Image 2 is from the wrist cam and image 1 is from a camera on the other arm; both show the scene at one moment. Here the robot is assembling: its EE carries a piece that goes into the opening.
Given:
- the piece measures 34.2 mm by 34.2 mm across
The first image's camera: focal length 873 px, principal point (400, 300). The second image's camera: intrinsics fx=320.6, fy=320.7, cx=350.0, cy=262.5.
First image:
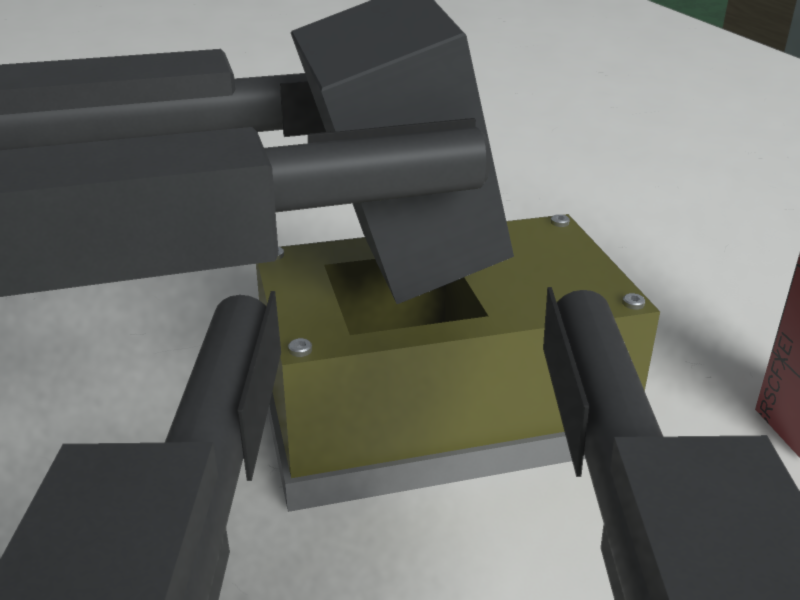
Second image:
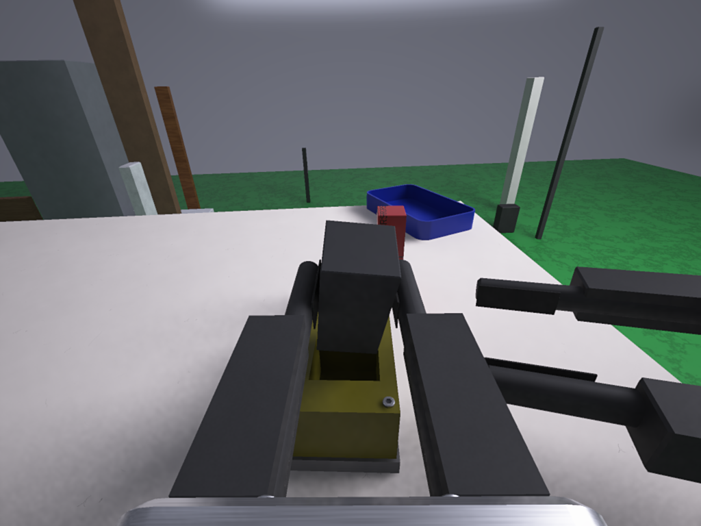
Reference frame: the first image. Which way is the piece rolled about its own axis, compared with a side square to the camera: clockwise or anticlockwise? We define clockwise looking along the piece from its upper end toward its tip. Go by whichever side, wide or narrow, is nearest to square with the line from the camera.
Anticlockwise
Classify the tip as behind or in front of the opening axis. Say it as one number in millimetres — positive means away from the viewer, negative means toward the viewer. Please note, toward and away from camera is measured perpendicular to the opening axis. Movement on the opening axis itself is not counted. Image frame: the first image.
1.8
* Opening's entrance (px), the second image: (345, 354)
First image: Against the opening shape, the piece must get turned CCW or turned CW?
CW
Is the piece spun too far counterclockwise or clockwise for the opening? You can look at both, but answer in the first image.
Counterclockwise
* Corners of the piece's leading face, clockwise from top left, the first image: (366, 236), (468, 194), (511, 257), (398, 303)
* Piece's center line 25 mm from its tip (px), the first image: (414, 176)
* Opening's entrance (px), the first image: (402, 289)
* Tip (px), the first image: (435, 246)
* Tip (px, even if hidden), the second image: (347, 326)
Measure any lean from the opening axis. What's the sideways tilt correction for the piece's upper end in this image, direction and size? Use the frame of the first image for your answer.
Right, 14°
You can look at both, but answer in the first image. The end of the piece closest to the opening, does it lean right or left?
It leans right.
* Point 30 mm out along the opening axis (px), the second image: (344, 314)
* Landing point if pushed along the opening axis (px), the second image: (347, 343)
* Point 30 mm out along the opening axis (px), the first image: (403, 195)
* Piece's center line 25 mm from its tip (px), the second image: (351, 301)
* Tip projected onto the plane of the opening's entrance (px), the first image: (434, 286)
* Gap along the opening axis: 13.4 mm
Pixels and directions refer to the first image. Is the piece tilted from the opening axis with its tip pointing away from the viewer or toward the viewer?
Away
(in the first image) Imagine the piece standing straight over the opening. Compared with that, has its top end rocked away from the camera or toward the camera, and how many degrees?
Toward the camera, 12 degrees.
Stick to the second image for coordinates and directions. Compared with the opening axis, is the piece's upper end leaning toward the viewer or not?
Yes
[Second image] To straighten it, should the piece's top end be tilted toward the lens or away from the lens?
Away from the lens, 18 degrees.
